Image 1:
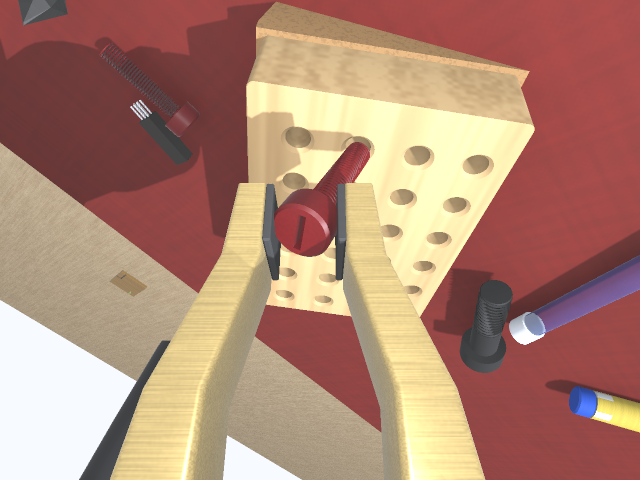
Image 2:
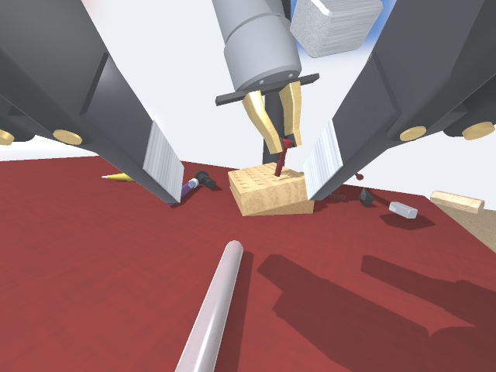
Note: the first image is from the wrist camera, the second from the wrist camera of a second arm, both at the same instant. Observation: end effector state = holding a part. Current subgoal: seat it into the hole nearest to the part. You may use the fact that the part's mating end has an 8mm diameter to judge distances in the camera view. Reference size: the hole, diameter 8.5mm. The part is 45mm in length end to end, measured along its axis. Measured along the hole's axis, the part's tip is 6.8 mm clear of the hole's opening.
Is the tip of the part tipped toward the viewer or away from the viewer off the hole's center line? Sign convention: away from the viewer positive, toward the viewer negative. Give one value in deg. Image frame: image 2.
+5
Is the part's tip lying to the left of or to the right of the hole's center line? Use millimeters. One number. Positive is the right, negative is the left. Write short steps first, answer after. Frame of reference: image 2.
Tip at (277, 175), hole at (276, 180)
Gap along the axis ≈ 6.8 mm
Pushed straight in, it lands at (277, 180)
Its miss has a component of 1.2 px to the right
Scale that way ≈ 0.8 px/mm
Offset = 1.2 / 0.8 = 1.5 mm
Answer: +1.5
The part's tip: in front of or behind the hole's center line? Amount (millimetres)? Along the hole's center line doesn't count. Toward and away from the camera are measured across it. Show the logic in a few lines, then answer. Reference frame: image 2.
Image 2: tip at (277, 175), hole at (276, 180)
Image 1: tip at (358, 153), hole at (357, 149)
Let g be the gap along the axis, d the offset away from image 2's camera, and s the offset to the right in image 2
s ≈ 1.5 mm
In image 2 it looks 5.4 mm out along the axis: 0.96 g + 0.28 d = 5.4
In image 1 it looks 1.1 mm out along the axis: 0.64 g + 0.69 d - 0.34 s = 1.1
Solving: g = 6.8 mm, d = -4.0 mm
Answer: 4.0 mm in front
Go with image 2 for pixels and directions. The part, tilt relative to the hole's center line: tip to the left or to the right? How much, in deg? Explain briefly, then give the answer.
Tip at (277, 175)
30 mm back along its center line: (283, 152)
If it were straight, that would be at (273, 151)
The difference has a component of 9.1 px to the right
At about 0.85 px/mm, that's 9.1 / 0.85 = 10.7 mm
Its back end leans asin(10.7 / 30) = 21° that way, so its tip points to the left
Answer: 21° left
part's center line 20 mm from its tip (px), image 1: (336, 183)
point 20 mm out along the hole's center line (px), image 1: (355, 192)
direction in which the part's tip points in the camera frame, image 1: [0.37, -0.57, 0.74]
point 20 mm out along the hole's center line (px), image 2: (274, 164)
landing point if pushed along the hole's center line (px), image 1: (359, 139)
